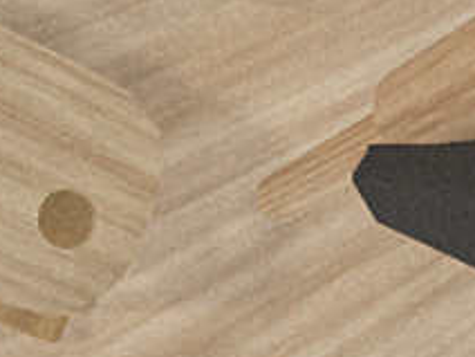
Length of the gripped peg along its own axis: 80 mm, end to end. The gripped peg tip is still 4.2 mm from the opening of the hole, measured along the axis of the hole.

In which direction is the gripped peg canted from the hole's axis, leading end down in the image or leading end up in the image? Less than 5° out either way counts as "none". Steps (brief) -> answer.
Leading end at x=277, y=199
50 mm back along its center line: x=438, y=111
If it were straight, that would be at x=450, y=150
The difference has a component of 40.6 px up in the image
At about 7.0 px/mm, that's 40.6 / 7.0 = 5.8 mm
Its tail end leans asin(5.8 / 50) = 7° that way, so its leading end points down in the image
Answer: Down
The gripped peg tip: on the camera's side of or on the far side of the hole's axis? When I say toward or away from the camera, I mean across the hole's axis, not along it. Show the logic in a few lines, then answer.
Leading end at x=277, y=199, hole at x=67, y=218
Gap along the axis ≈ 4.2 mm
Pushed straight in, it lands at x=267, y=202
Its miss has a component of 194.2 px away from the camera
Scale that way ≈ 4.84 px/mm
Offset = 194.2 / 4.84 = 40.1 mm
Answer: Far side
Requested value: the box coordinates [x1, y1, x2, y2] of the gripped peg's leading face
[257, 177, 296, 221]
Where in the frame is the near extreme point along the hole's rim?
x=38, y=227
